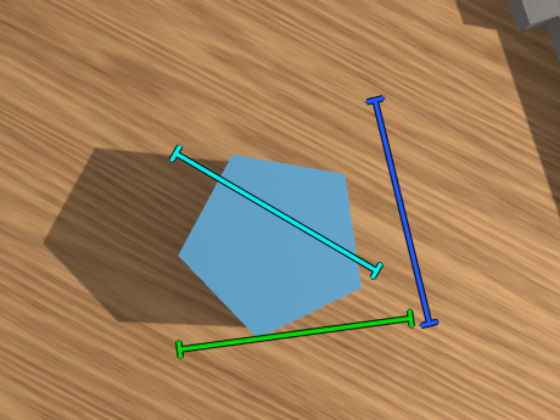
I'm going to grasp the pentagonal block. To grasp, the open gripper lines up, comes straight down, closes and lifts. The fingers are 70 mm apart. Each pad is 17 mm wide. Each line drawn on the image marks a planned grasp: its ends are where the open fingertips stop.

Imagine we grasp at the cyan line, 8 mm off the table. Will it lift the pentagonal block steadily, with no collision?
Yes.
